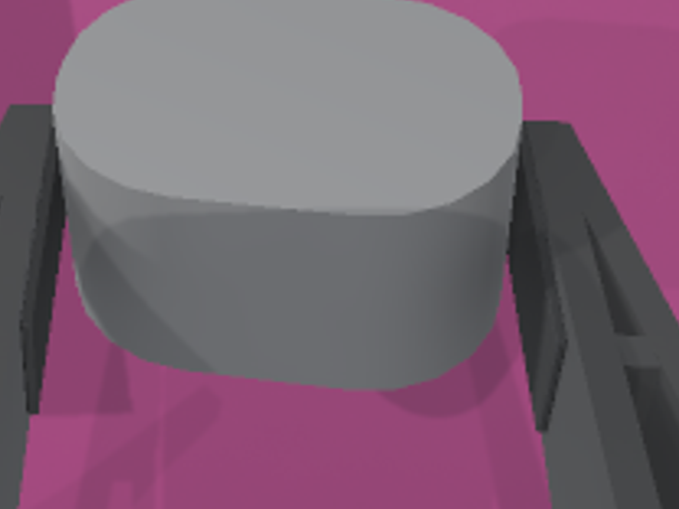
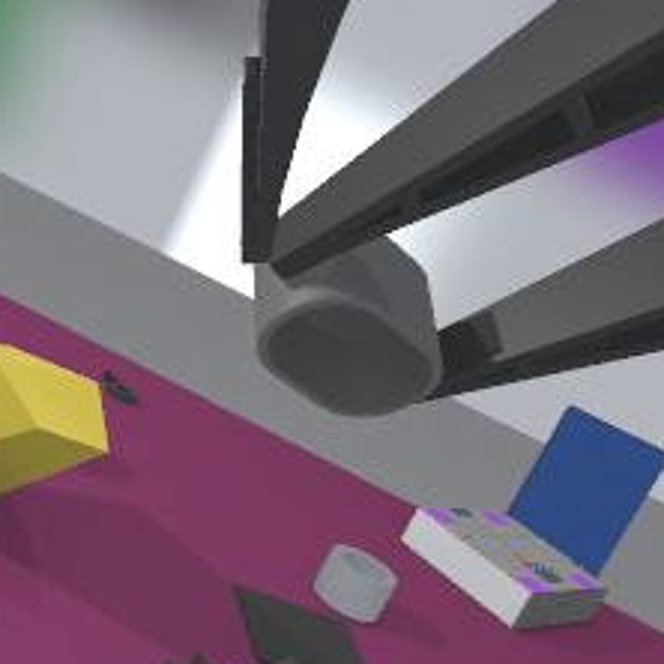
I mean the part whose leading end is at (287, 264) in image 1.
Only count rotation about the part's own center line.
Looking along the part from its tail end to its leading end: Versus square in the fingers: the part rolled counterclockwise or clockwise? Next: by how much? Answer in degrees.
Clockwise, 8°
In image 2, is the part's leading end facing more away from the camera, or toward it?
Toward
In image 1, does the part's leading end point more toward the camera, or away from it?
Away
